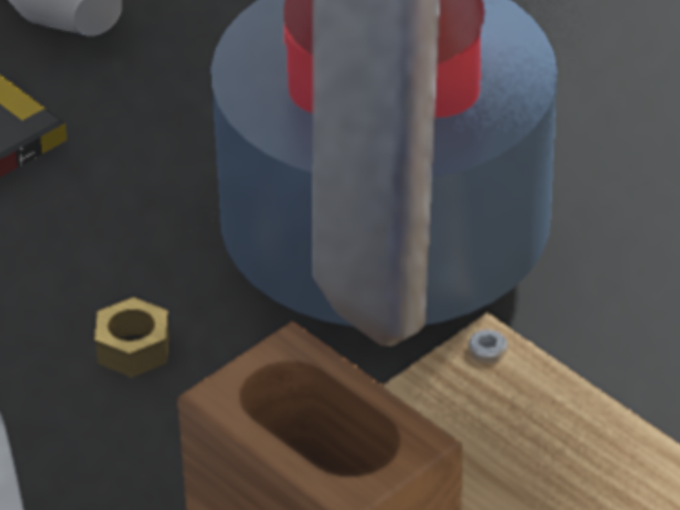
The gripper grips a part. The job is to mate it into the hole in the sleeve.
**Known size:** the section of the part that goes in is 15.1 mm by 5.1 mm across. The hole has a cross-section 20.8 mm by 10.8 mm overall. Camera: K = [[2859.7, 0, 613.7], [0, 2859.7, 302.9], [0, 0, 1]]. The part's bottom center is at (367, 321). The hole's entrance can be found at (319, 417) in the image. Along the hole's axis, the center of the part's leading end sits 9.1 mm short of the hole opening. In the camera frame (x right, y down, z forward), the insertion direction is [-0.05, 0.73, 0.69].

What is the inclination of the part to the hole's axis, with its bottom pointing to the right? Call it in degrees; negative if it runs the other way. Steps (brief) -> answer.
Bottom at (367, 321)
30 mm back along its center line: (372, 115)
If it were straight, that would be at (364, 110)
The difference has a component of 8.2 px to the right
At about 9.8 px/mm, that's 8.2 / 9.8 = 0.8 mm
Its back end leans asin(0.8 / 30) = 2° that way, so its bottom points to the left
Final answer: -2
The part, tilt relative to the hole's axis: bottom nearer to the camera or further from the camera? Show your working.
Bottom at (367, 321)
30 mm back along its center line: (372, 115)
If it were straight, that would be at (364, 110)
The difference has a component of 5.4 px nearer to the camera
At about 6.25 px/mm, that's 5.4 / 6.25 = 0.9 mm
Its back end leans asin(0.9 / 30) = 2° that way, so its bottom points further from the camera
Final answer: Further
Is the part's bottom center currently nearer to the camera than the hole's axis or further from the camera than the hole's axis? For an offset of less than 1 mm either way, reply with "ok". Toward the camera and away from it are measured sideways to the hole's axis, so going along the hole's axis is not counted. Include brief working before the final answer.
Bottom at (367, 321), hole at (319, 417)
Gap along the axis ≈ 9.1 mm
Pushed straight in, it lands at (368, 379)
Its miss has a component of 36.6 px further from the camera
Scale that way ≈ 6.41 px/mm
Offset = 36.6 / 6.41 = 5.7 mm
Final answer: Further
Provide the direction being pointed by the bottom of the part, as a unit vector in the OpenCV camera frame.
[-0.08, 0.71, 0.70]
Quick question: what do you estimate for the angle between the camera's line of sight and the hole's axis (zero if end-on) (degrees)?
44
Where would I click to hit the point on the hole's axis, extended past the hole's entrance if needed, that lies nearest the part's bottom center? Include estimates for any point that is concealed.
(317, 359)
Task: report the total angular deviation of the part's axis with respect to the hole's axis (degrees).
2
